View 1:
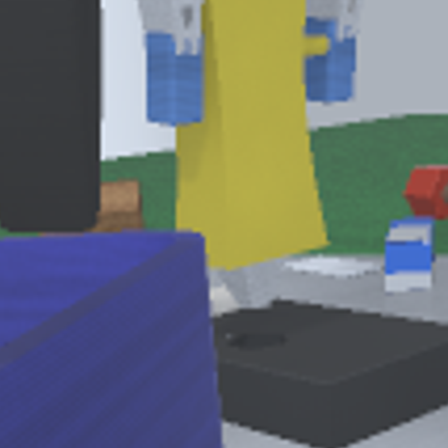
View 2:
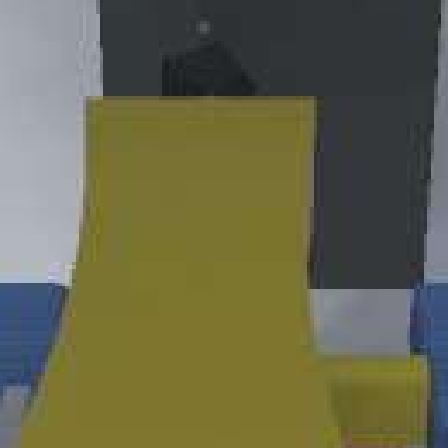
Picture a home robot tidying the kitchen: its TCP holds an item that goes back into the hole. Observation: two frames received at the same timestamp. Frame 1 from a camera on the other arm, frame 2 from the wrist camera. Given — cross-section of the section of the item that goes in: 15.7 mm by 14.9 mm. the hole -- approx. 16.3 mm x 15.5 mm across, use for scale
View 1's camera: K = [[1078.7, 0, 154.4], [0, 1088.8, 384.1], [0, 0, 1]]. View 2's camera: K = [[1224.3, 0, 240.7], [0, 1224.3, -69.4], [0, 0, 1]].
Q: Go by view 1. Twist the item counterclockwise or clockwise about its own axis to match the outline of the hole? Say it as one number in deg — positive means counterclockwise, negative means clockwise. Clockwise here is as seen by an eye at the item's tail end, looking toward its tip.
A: 0
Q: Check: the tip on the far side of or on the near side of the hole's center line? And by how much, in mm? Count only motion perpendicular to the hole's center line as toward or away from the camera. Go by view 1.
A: 0 mm
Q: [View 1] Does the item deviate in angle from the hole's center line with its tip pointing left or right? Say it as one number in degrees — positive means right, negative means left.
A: 0
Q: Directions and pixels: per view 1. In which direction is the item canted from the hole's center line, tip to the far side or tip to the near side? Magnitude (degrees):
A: 0°
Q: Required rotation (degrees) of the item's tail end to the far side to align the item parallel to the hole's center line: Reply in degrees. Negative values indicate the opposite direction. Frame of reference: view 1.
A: 0
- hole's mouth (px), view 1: (258, 340)
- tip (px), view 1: (255, 305)
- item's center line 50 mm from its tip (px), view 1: (239, 99)
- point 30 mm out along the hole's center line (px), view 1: (248, 221)
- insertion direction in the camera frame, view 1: [0.10, 0.96, 0.28]
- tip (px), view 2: (203, 116)
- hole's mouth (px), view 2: (205, 87)
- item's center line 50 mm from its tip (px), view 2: (191, 336)
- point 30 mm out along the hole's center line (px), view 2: (199, 193)
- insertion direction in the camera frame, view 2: [0.00, -0.37, 0.93]
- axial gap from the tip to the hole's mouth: 9 mm
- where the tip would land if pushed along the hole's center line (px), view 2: (205, 87)
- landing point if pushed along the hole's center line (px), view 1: (258, 340)
